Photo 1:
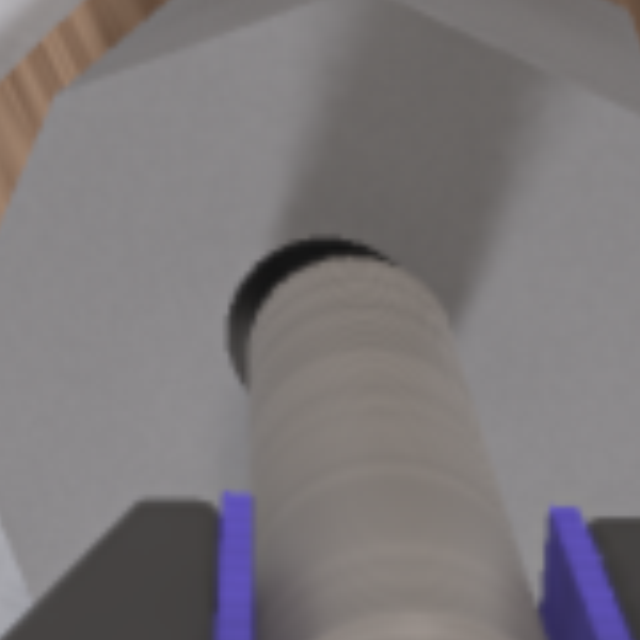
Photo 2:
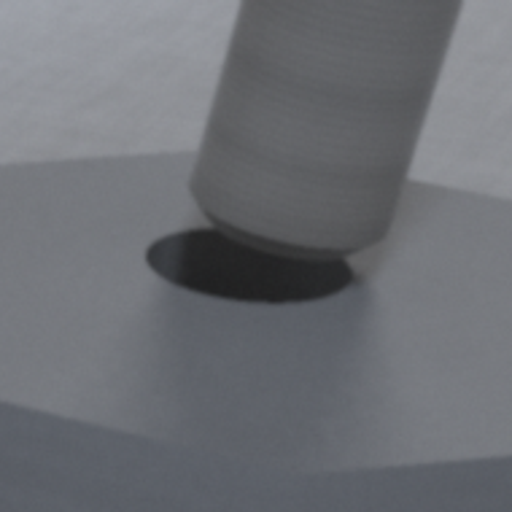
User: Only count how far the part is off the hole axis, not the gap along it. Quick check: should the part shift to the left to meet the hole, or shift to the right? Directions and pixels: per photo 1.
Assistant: It should shift to the left.
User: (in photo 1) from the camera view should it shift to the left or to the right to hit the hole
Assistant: to the left
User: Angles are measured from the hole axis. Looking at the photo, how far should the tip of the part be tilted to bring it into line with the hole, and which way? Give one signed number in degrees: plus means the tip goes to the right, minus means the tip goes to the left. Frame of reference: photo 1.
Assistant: 7°
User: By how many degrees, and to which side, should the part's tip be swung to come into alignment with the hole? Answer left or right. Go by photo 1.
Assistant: 7 degrees, right
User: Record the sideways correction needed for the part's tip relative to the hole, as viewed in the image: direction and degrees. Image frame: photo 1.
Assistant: Right, 7°
